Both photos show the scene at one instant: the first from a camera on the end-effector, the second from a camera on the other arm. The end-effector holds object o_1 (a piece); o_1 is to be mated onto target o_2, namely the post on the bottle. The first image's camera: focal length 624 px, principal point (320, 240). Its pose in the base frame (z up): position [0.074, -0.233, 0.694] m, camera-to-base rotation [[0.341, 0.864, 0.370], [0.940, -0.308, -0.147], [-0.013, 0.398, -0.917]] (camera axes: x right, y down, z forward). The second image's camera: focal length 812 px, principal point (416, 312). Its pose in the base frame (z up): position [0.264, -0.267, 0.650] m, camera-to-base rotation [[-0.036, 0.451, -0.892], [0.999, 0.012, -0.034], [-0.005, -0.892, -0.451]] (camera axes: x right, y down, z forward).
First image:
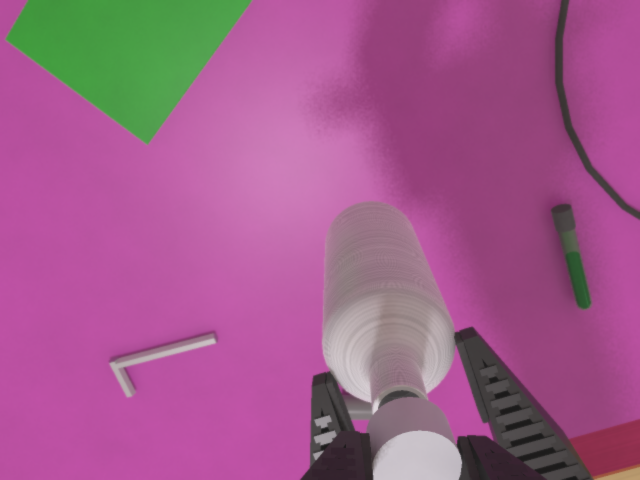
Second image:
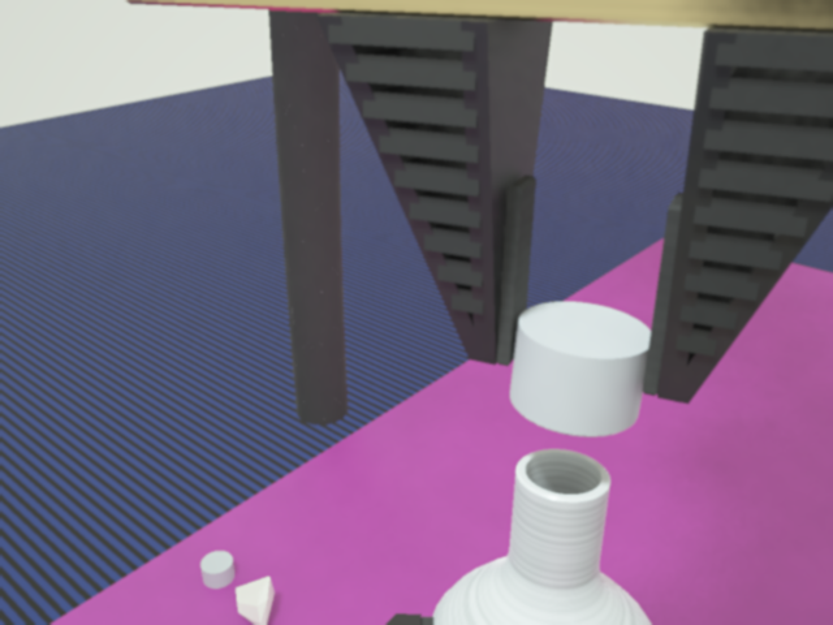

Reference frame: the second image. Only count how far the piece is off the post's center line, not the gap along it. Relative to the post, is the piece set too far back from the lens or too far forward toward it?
Too far back from the lens, 1.7 mm.

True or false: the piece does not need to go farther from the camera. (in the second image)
True

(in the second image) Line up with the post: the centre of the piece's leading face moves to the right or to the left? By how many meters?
0.0004 m left

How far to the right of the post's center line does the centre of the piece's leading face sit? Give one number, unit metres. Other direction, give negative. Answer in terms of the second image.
0.0004

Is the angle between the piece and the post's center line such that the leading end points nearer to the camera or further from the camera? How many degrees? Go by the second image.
2 degrees further

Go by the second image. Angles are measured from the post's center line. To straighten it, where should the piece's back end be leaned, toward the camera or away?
It should be leaned away from the camera.

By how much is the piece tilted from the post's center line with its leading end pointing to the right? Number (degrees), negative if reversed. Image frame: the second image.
-2

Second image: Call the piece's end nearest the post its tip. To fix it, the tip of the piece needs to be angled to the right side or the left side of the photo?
It needs to be angled to the right side.
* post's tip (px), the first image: (401, 410)
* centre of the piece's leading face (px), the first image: (407, 432)
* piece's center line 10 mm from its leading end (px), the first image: (415, 462)
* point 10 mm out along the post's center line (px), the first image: (406, 437)
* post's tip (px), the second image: (563, 472)
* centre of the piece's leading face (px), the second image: (573, 403)
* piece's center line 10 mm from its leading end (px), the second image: (583, 340)
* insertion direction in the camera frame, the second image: [-0.03, 0.93, 0.37]
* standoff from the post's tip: 0.0106 m
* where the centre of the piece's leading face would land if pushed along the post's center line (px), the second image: (566, 467)
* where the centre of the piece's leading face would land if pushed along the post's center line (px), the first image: (402, 404)
